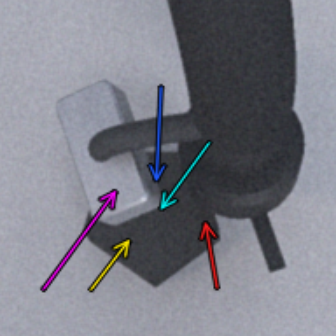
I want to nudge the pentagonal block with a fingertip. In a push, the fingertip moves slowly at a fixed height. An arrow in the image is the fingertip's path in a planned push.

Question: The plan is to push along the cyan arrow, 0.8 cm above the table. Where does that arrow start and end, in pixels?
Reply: From (209, 142) to (162, 207)

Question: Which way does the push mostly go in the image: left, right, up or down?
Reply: down

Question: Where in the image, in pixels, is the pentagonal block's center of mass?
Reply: (153, 214)

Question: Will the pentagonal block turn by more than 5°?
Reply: No.
